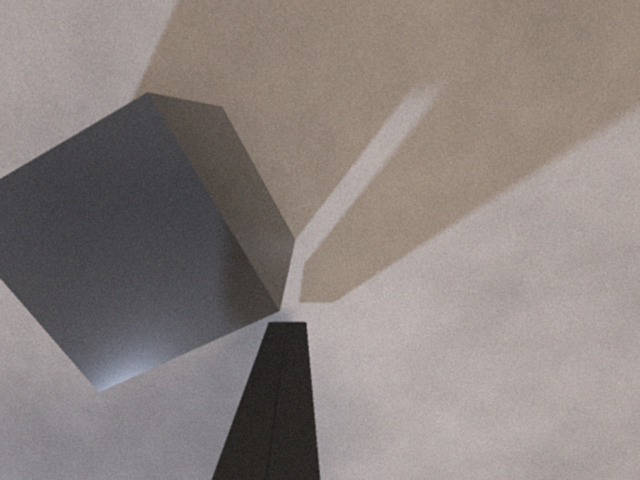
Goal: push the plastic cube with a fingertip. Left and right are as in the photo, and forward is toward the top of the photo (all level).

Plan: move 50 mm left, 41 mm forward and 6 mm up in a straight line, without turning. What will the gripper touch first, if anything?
The plastic cube
